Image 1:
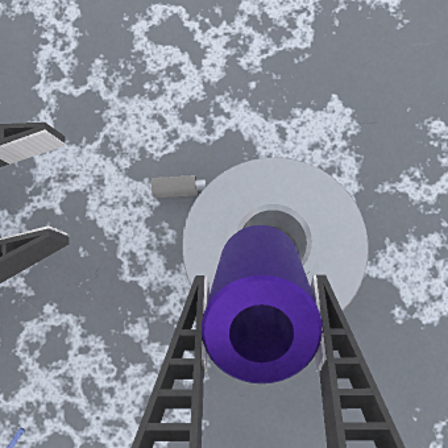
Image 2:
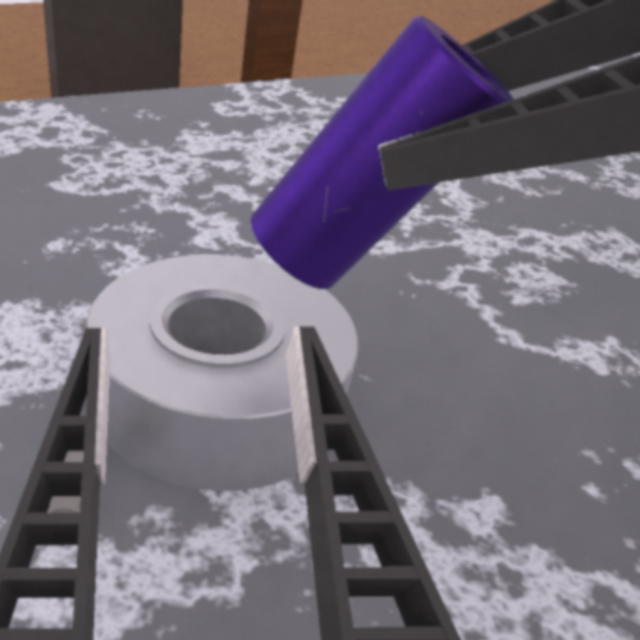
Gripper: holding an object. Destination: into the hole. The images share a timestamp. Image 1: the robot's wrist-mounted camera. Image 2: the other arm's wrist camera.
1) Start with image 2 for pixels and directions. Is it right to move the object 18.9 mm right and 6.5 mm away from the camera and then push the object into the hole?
No. That move goes the wrong way. Swing the object's back end 31 degrees left, pivoting on its tip. Shift the object 18.9 mm left and 6.5 mm away from the camera. Then slide it straight in.
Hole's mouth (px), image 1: (273, 241)
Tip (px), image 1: (259, 264)
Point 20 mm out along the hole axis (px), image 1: (277, 226)
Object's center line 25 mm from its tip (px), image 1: (260, 288)
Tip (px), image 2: (294, 248)
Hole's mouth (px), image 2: (217, 320)
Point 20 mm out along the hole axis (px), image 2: (223, 263)
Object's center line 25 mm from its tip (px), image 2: (360, 175)
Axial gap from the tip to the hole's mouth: 31.0 mm
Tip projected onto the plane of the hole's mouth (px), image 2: (277, 340)
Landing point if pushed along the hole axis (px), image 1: (255, 281)
